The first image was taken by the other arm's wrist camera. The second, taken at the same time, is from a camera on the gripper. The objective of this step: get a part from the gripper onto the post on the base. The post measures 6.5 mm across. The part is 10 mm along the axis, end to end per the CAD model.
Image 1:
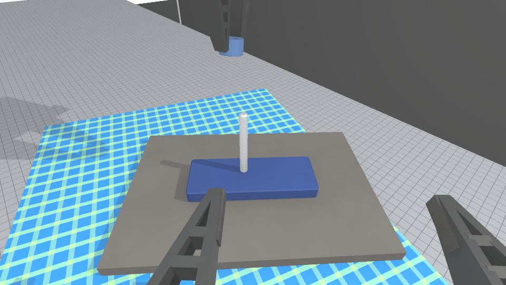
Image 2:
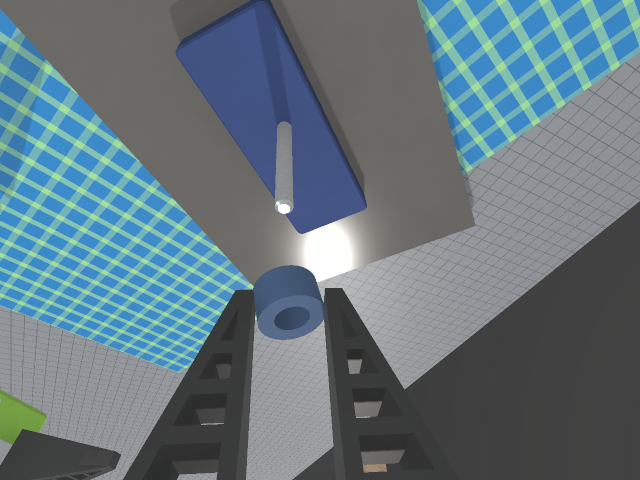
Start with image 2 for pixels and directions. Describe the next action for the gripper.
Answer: Swing the part's tail end 10 degrees left, pivoting on its leading end. Move the part 9.1 mm farther from the camera. Then guide it straight on.
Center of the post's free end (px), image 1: (243, 113)
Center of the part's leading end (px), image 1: (230, 54)
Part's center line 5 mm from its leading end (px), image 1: (231, 46)
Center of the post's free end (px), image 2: (284, 208)
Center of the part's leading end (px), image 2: (284, 287)
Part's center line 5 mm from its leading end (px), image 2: (288, 302)
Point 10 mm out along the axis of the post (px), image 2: (284, 227)
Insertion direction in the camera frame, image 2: [-0.06, -0.68, 0.73]
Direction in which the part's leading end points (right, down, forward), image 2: [-0.24, -0.65, 0.73]
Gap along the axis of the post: 43.6 mm
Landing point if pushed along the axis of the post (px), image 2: (285, 187)
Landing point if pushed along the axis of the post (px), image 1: (232, 110)
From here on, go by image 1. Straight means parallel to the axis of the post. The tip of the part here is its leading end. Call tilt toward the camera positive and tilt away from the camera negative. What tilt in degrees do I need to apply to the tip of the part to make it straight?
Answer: -10°
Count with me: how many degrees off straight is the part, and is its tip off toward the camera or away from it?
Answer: 10 degrees, toward the camera.
